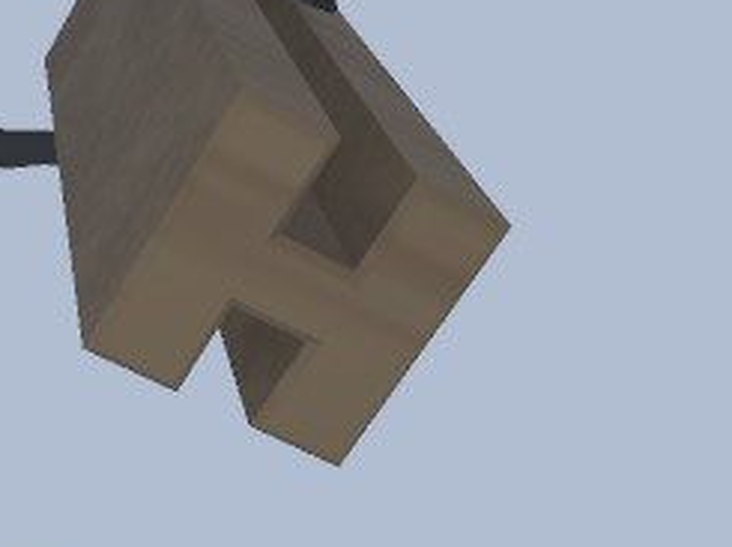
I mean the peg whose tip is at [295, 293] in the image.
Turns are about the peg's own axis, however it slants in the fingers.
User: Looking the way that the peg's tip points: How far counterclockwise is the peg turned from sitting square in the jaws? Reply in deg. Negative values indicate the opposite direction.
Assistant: -1
